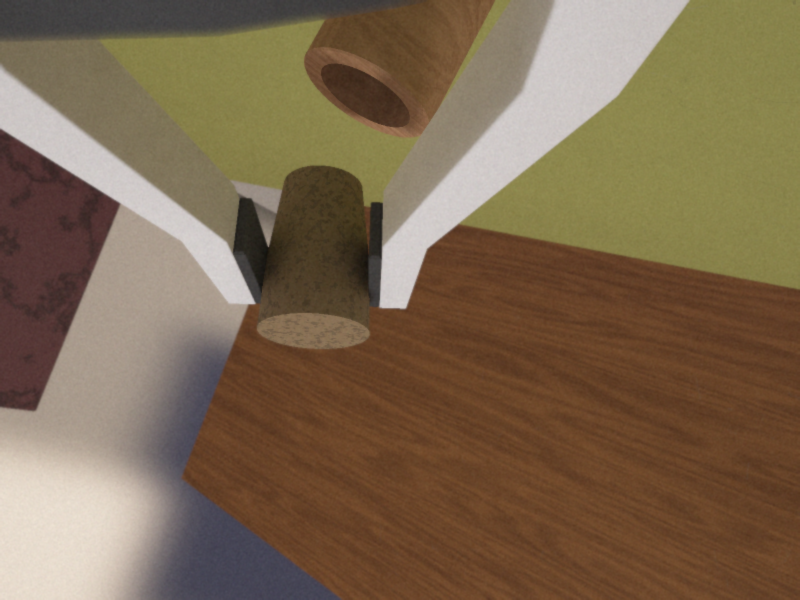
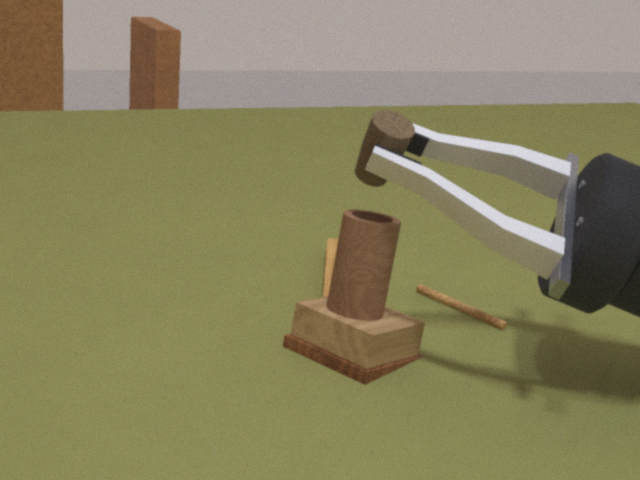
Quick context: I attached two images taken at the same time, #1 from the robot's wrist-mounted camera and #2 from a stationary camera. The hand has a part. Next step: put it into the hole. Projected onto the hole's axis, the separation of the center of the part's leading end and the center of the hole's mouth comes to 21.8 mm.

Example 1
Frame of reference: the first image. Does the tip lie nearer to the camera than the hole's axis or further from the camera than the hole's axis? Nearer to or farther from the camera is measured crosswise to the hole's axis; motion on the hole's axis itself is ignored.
Further
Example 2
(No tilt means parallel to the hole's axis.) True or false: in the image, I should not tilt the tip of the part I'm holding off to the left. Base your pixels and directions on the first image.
True
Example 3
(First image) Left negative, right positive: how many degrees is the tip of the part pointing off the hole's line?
-20.7°
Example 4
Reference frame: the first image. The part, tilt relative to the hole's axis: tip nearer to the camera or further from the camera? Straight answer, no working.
Further
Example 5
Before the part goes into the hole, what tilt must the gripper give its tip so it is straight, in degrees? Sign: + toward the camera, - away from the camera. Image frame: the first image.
+20.4°
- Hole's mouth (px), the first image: [365, 97]
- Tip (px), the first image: [323, 187]
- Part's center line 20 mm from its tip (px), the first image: [318, 267]
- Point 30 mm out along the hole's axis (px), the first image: [302, 211]
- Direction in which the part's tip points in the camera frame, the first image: [0.01, -0.93, 0.37]
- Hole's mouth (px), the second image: [372, 216]
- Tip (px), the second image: [370, 175]
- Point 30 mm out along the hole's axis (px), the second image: [382, 162]
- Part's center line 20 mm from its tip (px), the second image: [383, 146]
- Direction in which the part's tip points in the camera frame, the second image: [-0.30, 0.71, 0.63]
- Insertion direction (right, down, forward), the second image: [-0.17, 0.96, 0.23]
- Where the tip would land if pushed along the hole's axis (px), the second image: [363, 215]
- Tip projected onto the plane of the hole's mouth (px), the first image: [366, 107]
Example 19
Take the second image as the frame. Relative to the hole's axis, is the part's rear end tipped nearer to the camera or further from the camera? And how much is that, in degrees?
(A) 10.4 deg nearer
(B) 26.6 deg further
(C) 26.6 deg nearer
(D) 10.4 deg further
C
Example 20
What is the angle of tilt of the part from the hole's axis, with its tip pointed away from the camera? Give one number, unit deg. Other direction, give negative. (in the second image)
26.6
